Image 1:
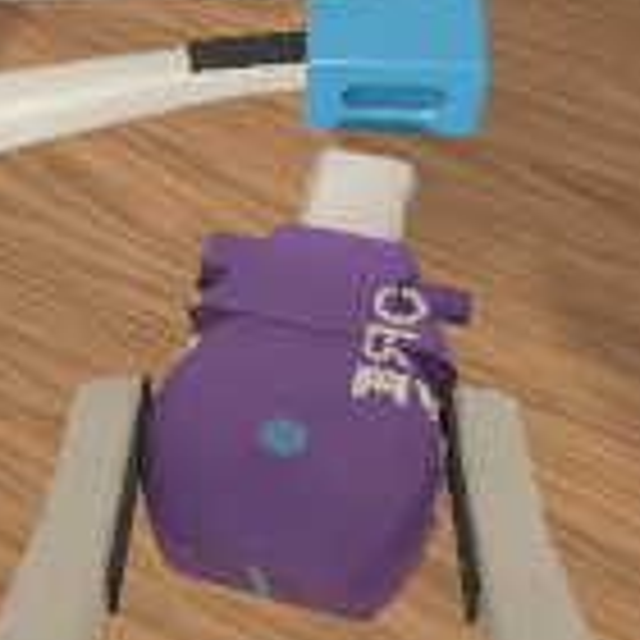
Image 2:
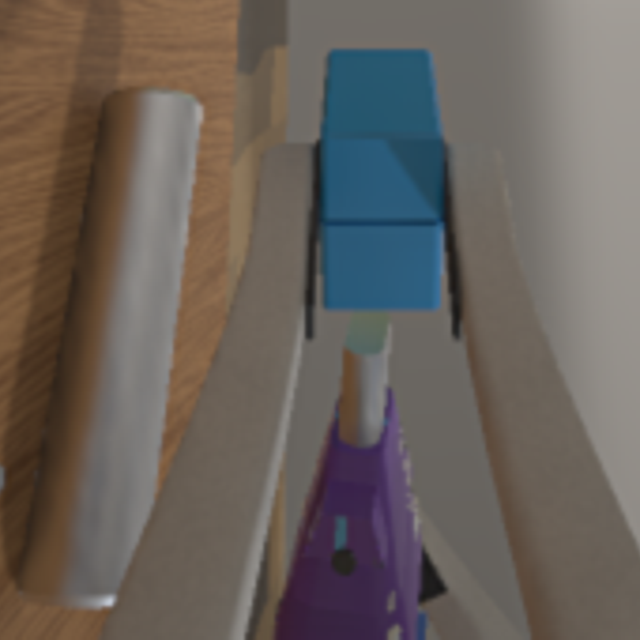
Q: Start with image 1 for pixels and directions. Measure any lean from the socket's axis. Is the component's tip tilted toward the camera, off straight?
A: Yes.
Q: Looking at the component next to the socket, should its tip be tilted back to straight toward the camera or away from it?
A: Its tip should be tilted back away from the camera.
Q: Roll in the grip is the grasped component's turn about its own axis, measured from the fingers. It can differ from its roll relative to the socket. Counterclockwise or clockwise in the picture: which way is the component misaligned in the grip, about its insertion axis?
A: counterclockwise
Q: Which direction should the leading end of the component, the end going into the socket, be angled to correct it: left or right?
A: left
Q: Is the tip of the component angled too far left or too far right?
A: Too far right
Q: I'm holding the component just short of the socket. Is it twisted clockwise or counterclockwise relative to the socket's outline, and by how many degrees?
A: Counterclockwise, 6 degrees.
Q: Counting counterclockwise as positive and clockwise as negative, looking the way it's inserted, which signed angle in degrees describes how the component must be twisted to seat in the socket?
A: -6°
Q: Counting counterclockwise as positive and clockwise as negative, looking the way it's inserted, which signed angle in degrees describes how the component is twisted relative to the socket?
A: 6°
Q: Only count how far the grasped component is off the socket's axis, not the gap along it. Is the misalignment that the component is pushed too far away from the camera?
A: Yes
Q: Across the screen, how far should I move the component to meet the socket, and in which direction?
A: 3.8 mm to the right
